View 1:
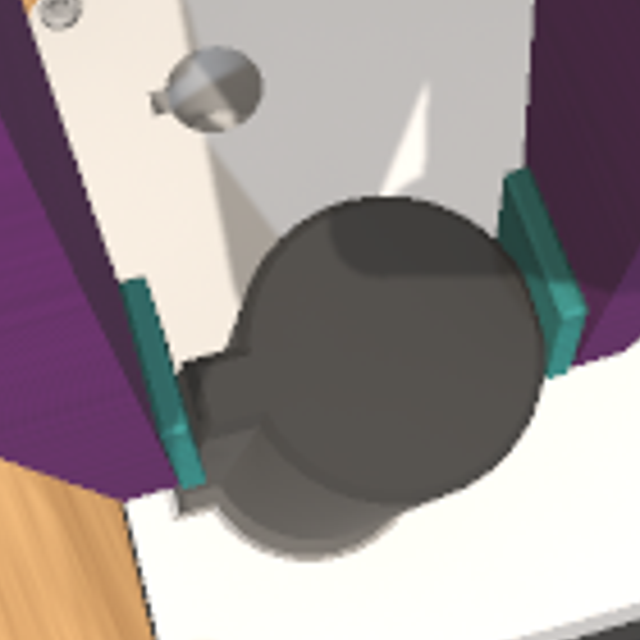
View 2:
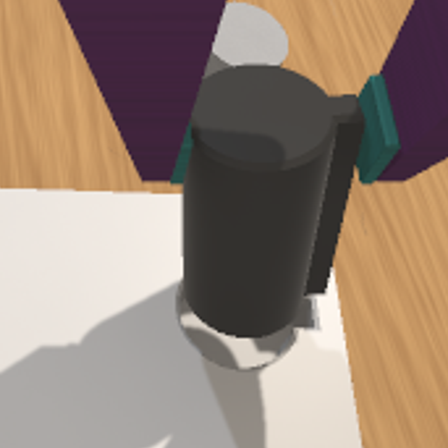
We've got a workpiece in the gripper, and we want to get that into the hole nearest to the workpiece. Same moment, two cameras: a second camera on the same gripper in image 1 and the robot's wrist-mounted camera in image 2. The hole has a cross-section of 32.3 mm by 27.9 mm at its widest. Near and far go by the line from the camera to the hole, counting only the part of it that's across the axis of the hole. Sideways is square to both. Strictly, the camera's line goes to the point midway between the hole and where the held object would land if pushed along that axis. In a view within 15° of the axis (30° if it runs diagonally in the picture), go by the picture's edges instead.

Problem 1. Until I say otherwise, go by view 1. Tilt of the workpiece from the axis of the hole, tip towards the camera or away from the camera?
Away

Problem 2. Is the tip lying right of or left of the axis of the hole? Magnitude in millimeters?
Right, 0.8 mm

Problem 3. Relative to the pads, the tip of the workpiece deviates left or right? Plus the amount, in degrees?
Left, 6°

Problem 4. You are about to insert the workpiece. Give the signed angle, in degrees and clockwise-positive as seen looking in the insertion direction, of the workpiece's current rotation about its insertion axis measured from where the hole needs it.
-2°

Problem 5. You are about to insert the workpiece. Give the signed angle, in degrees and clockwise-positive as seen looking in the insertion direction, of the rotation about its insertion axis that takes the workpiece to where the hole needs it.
+2°

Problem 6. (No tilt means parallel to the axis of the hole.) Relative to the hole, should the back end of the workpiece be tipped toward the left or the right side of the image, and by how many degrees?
Toward the left side, 8 degrees

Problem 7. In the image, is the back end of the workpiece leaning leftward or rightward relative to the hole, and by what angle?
Rightward, 8°
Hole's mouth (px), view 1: (308, 447)
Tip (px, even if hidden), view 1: (313, 429)
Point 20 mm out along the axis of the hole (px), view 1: (303, 402)
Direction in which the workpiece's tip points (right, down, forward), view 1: [-0.19, 0.20, 0.96]
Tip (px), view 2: (242, 287)
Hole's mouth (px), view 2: (237, 308)
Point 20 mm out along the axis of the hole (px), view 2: (253, 275)
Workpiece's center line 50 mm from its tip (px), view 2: (255, 136)
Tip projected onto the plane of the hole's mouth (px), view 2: (234, 304)
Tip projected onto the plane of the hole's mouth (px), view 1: (315, 452)
